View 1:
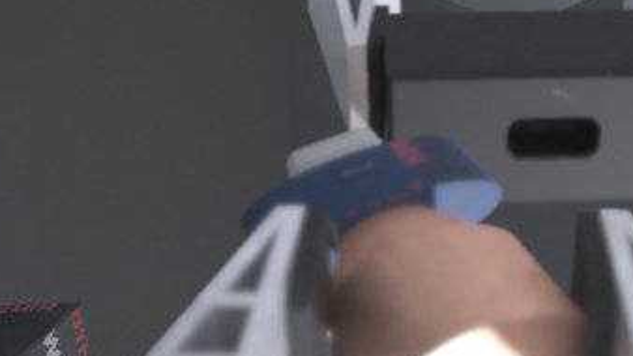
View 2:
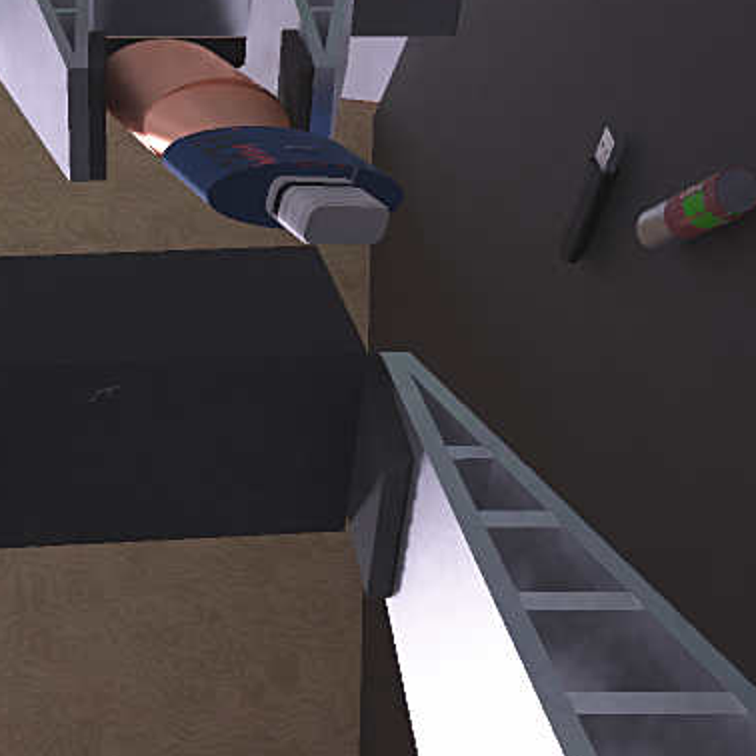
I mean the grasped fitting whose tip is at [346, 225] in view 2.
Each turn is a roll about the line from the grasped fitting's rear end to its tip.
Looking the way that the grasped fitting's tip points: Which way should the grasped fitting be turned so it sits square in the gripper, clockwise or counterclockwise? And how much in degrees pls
clockwise, 11°

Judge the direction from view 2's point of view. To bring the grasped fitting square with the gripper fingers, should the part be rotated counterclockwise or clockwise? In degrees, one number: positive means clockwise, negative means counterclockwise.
-11

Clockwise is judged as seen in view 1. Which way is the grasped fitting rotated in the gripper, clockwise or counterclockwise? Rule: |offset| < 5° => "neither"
counterclockwise

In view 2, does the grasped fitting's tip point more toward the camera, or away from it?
toward
